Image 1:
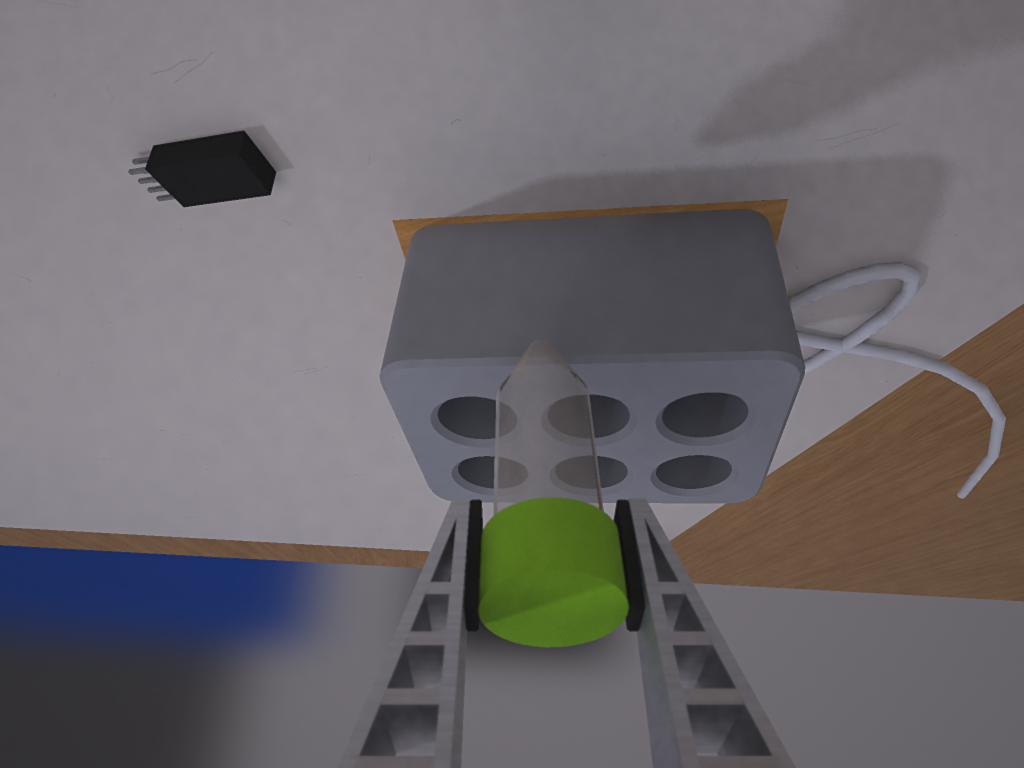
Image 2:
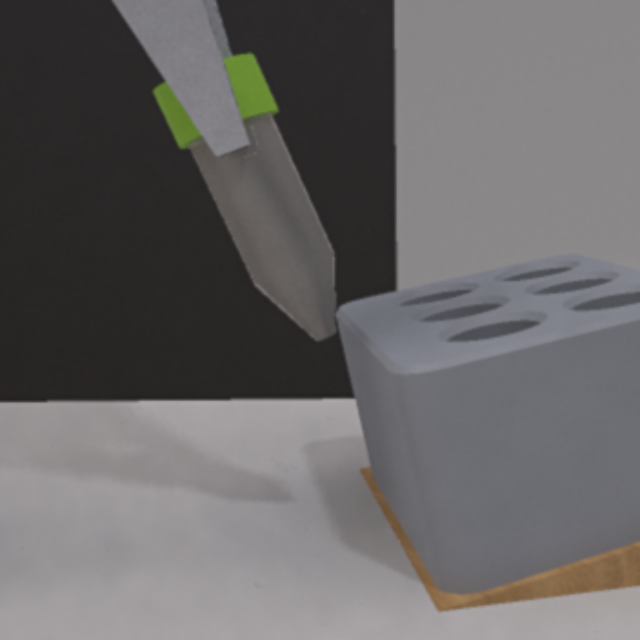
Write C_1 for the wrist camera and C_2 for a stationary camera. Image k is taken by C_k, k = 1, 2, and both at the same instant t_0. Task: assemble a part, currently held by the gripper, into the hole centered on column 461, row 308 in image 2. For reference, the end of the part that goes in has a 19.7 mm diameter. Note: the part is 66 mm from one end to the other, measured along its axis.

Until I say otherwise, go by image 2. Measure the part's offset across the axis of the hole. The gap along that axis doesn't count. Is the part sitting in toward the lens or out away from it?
in

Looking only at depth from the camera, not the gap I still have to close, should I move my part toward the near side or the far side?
Toward the far side.

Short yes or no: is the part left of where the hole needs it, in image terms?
Yes

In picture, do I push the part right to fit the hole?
Yes

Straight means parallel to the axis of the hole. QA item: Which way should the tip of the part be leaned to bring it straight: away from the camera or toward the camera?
The tip should be leaned 3° away from the camera.

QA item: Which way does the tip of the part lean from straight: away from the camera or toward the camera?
The tip leans 3° toward the camera.

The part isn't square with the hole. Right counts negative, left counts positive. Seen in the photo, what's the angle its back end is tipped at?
12°
